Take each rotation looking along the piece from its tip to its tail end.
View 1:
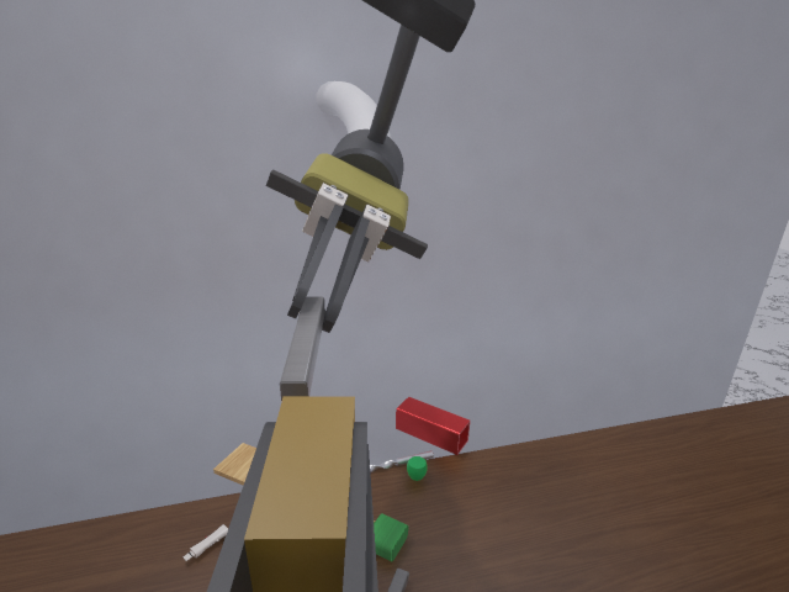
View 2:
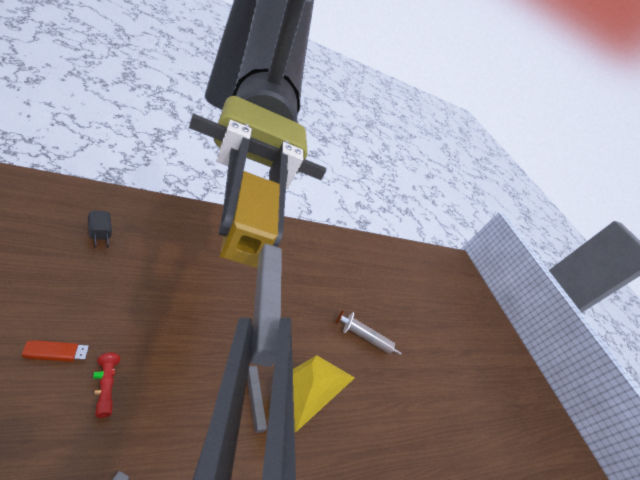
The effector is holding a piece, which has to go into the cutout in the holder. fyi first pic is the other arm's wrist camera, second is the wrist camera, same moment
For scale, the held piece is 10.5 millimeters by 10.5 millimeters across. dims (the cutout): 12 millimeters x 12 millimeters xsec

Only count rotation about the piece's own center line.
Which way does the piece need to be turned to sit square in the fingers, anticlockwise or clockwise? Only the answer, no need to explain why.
clockwise
